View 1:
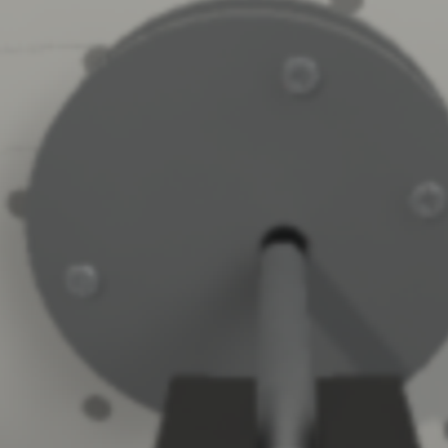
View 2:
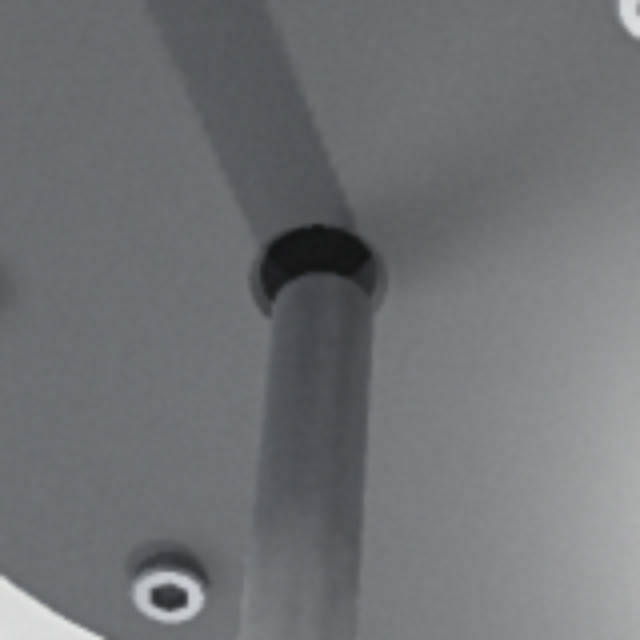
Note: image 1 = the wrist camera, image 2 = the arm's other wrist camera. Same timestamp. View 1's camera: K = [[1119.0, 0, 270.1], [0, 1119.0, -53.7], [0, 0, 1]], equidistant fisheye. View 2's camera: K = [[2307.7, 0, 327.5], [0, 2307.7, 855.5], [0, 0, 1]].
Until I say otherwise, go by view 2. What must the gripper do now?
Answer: It's lined up and straight, so push it straight in.
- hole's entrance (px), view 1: (284, 250)
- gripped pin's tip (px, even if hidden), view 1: (282, 260)
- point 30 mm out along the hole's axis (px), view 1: (279, 347)
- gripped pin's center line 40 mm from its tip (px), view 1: (285, 403)
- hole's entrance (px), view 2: (318, 281)
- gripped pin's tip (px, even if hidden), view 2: (323, 309)
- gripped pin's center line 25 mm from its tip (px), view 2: (301, 602)
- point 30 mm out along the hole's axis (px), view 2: (307, 634)
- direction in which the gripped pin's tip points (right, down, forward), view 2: [0.05, -0.76, 0.64]
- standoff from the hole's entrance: 3.0 mm
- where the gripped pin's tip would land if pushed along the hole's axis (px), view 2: (324, 279)
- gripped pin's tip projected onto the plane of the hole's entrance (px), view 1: (282, 252)

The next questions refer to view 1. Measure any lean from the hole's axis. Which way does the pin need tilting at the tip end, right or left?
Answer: Right

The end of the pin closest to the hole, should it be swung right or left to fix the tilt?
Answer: It should be swung right.
